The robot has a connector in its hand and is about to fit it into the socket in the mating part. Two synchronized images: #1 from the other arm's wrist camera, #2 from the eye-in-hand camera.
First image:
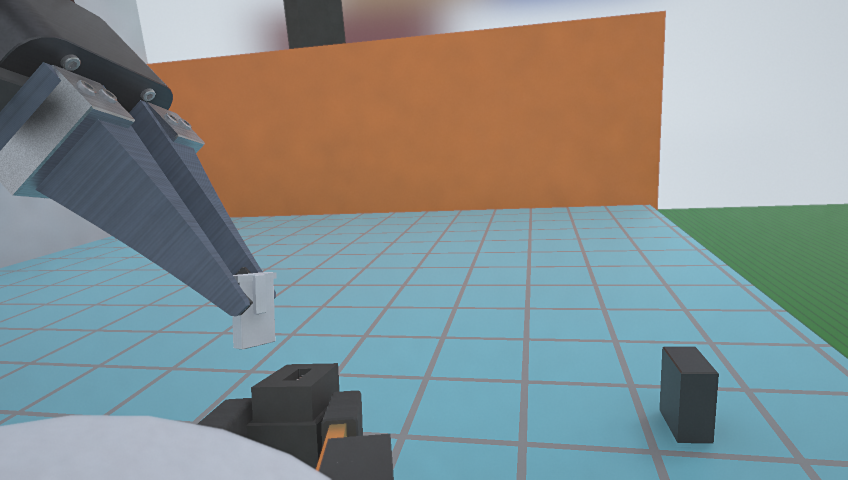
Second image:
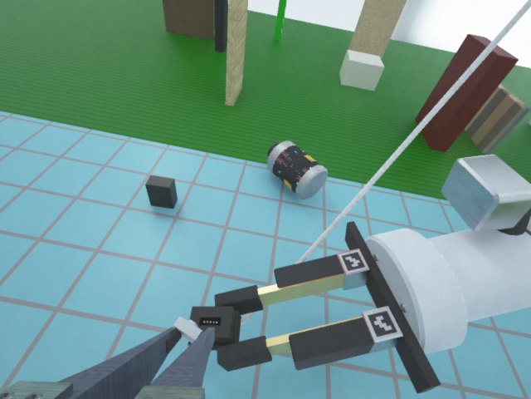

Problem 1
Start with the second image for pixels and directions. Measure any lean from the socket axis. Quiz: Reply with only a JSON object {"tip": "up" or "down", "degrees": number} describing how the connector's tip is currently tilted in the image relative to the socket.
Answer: {"tip": "down", "degrees": 1.8}
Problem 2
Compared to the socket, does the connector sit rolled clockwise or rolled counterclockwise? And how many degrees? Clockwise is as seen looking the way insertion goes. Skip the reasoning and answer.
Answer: clockwise, 26.9°
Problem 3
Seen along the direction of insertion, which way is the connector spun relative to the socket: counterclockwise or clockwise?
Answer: It's spun clockwise.
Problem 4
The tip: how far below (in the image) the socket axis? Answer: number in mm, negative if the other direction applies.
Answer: 14.1
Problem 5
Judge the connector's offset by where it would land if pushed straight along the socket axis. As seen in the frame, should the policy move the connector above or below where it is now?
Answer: Above
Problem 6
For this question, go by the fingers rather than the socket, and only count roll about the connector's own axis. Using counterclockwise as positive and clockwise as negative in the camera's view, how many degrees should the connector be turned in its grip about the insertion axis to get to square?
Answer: +26.9°
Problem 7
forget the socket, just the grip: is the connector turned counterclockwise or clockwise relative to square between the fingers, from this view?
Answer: clockwise
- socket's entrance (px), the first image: [297, 374]
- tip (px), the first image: [254, 345]
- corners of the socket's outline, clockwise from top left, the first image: [281, 380], [298, 368], [312, 368], [297, 380]
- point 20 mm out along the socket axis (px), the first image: [294, 311]
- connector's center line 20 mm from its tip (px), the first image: [253, 282]
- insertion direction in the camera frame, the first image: [0.05, 1.00, 0.01]
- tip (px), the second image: [199, 342]
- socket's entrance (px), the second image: [209, 321]
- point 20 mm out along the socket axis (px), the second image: [201, 309]
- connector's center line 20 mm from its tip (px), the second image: [189, 329]
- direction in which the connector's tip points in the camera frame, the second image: [0.07, 0.70, 0.71]
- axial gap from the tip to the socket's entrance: 9.4 mm
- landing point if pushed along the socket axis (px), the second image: [203, 346]
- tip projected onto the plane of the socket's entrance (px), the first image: [256, 374]
